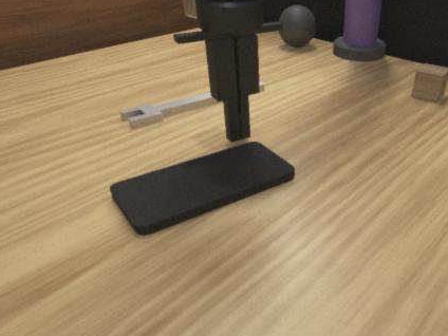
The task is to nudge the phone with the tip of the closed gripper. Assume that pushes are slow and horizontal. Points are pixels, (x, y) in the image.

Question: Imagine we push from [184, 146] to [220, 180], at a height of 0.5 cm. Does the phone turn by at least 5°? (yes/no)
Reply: yes
